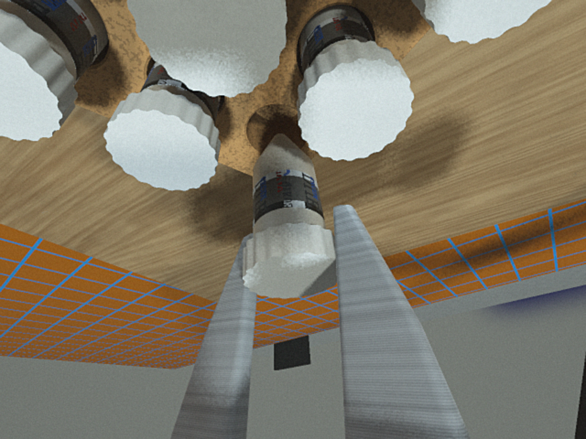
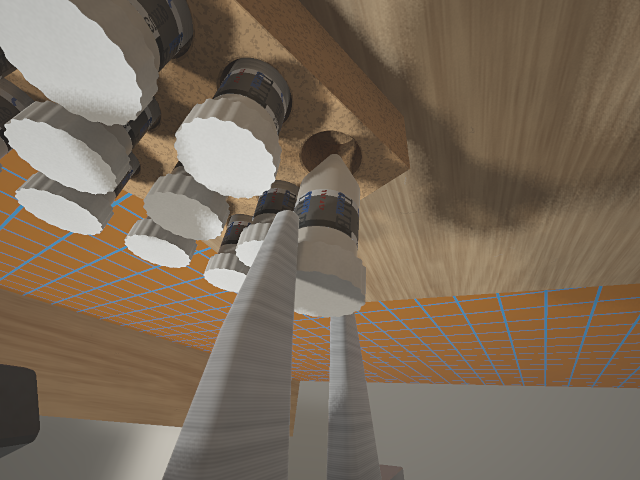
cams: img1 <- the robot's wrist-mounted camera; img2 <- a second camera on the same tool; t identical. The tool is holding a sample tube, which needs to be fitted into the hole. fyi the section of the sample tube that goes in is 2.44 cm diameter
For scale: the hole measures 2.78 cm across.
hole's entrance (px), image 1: x=277, y=134
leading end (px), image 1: x=280, y=139
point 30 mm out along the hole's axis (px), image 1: x=278, y=184
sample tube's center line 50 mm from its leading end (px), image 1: x=289, y=230
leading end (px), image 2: x=334, y=159
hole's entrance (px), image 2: x=331, y=159
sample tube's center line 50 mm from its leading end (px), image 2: x=321, y=249
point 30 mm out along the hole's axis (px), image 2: x=325, y=208
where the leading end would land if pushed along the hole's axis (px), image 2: x=334, y=157
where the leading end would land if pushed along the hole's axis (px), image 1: x=280, y=137

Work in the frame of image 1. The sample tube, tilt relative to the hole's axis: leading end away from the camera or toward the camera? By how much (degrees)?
away, 2°

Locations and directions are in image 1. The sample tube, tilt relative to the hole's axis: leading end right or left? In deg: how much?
left, 3°

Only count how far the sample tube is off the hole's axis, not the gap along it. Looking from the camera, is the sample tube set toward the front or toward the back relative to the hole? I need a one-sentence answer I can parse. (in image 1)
It is set toward the back.

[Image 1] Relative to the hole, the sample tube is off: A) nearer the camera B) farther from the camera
B

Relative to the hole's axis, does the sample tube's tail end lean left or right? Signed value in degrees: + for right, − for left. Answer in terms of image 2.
-1

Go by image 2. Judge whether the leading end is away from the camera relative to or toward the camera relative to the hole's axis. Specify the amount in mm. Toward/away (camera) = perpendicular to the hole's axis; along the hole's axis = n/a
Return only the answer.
toward, 1 mm

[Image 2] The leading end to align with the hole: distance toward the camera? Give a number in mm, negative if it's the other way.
-1
